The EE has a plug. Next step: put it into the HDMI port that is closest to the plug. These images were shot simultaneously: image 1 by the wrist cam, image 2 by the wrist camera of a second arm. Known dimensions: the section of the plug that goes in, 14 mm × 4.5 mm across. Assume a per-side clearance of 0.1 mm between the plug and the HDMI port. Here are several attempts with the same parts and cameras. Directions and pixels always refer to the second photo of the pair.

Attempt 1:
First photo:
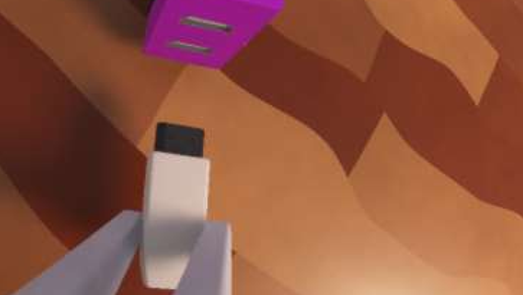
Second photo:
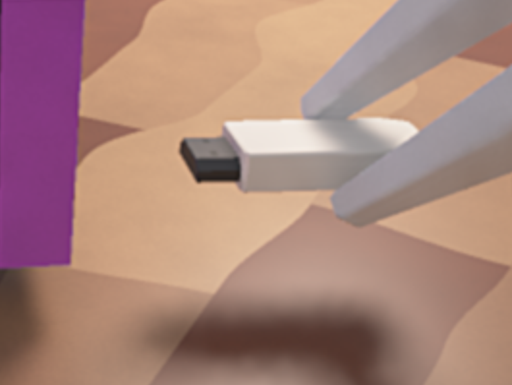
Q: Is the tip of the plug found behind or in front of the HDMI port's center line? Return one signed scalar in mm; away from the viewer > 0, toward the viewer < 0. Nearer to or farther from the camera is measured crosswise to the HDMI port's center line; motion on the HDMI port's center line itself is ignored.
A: 0.0

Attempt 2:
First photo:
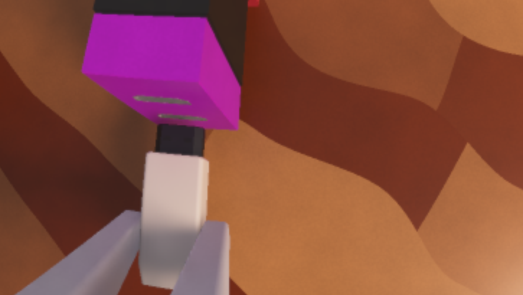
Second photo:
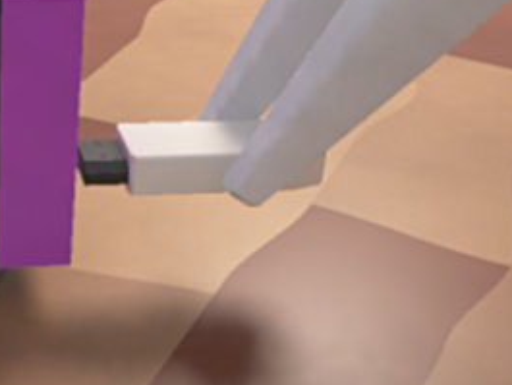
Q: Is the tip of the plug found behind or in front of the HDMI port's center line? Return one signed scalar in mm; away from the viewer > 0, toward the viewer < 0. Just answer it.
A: 0.0
